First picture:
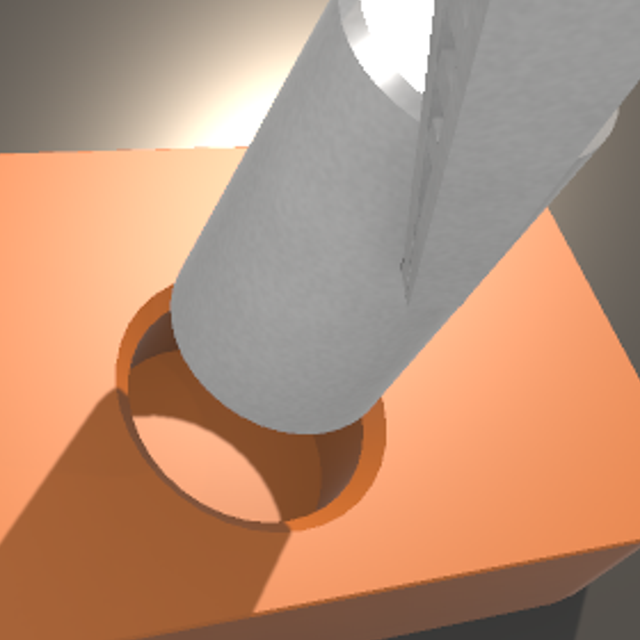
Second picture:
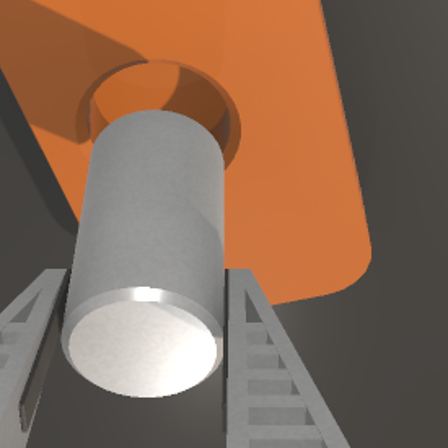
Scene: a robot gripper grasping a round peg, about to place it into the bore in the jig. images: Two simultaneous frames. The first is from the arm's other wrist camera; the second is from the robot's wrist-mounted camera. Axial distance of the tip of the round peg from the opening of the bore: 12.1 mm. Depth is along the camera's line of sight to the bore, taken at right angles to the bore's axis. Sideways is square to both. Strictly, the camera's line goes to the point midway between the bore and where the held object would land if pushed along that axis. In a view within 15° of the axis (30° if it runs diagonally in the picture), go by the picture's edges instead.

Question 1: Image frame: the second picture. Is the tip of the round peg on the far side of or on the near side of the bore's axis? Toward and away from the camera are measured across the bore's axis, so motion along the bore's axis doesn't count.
Near side
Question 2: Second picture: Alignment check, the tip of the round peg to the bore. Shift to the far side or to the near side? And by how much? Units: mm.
Far side, 1.9 mm
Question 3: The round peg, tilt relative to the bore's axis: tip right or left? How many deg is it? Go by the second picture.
0°
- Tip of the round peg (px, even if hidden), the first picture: (277, 334)
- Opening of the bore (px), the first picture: (254, 394)
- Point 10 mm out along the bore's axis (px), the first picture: (286, 349)
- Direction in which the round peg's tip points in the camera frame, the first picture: [-0.29, 0.61, 0.73]
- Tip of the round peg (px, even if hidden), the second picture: (157, 161)
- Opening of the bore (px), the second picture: (158, 131)
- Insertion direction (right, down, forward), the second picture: [-0.02, -0.70, 0.72]
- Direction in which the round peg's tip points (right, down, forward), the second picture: [-0.01, -0.70, 0.72]
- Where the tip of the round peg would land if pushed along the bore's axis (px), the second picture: (160, 123)
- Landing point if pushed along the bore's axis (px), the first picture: (238, 389)
